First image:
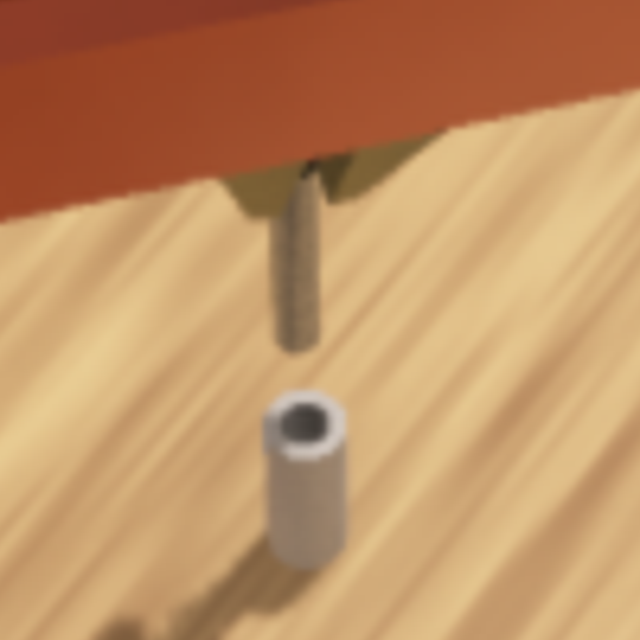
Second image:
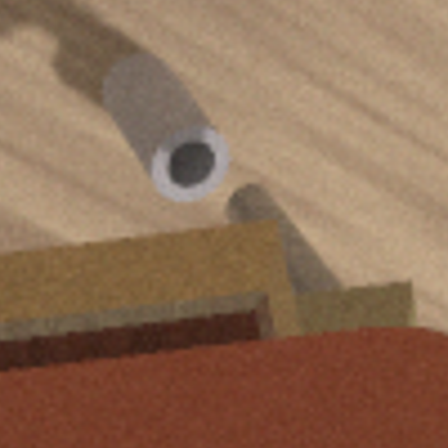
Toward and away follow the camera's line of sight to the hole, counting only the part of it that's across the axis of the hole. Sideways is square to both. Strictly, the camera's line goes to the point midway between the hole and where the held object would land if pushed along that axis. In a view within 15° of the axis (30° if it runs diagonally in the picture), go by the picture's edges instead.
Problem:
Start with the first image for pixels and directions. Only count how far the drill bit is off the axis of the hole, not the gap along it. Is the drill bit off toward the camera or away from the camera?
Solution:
away from the camera
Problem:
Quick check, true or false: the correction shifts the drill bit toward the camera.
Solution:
True
